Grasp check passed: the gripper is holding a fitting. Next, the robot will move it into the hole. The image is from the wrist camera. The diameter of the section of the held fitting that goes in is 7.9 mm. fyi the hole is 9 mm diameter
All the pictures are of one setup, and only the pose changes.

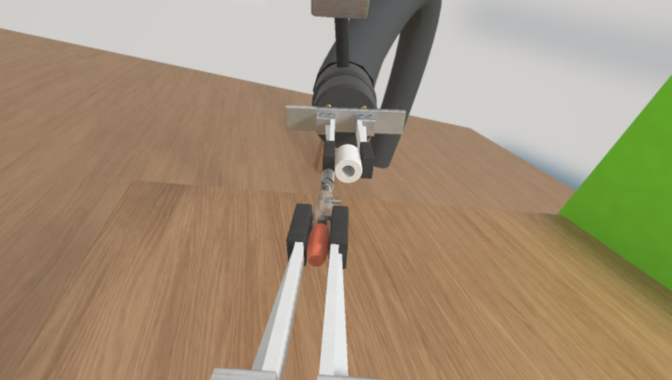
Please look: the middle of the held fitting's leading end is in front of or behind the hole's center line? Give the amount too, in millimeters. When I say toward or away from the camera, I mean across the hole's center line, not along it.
0.8 mm in front
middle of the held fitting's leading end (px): (328, 173)

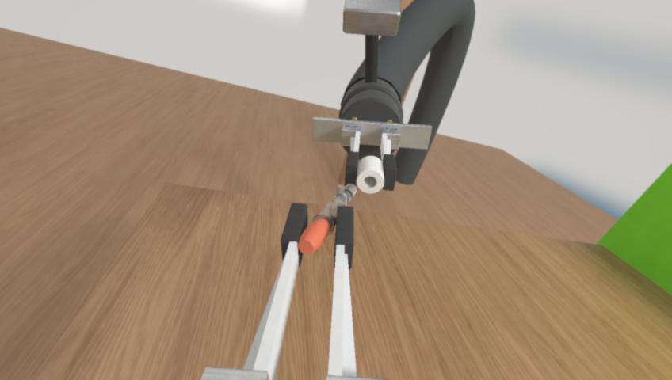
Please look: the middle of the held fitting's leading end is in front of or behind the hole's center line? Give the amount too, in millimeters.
2.8 mm behind
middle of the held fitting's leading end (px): (351, 189)
